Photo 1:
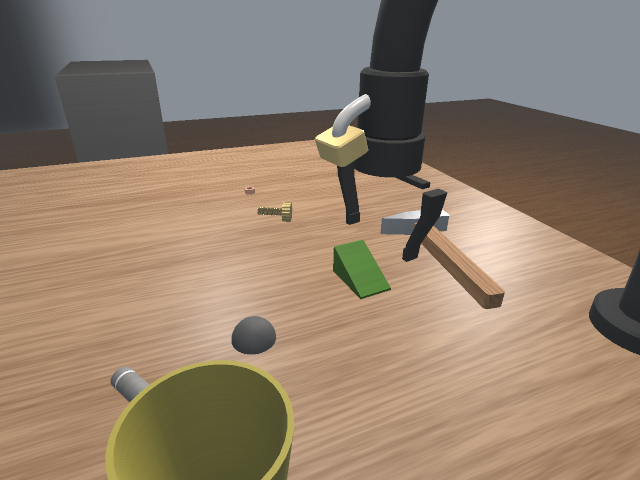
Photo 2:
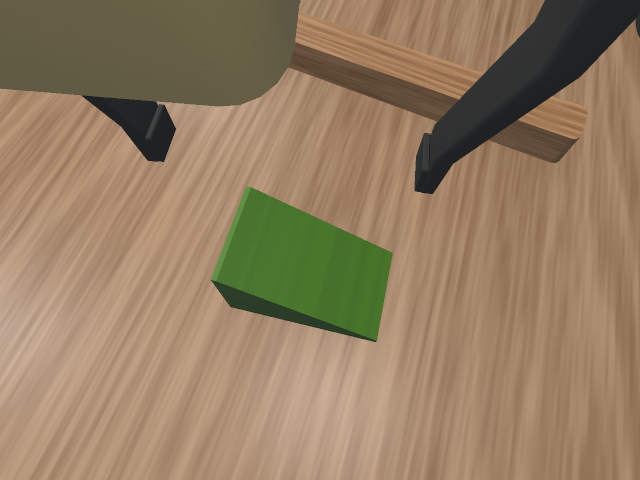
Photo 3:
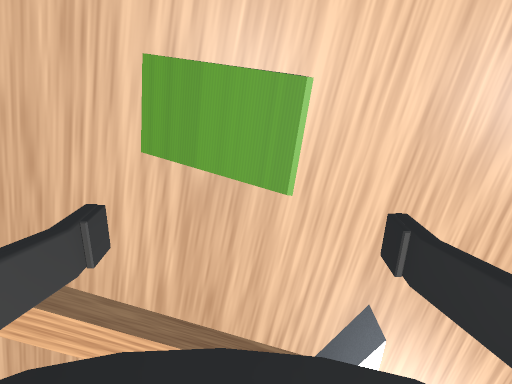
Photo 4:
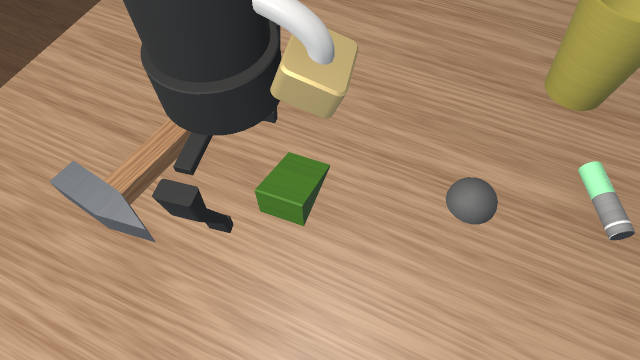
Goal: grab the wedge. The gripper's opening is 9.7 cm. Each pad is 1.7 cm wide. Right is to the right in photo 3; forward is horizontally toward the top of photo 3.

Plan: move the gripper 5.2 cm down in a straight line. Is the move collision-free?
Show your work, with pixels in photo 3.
Path of the gripper's tip: [246, 230] to [249, 183]
Height above the table: 3.8 cm to -1.3 cm
After 3.8 cm, a finger hits the table at [357, 179].
Answer: No
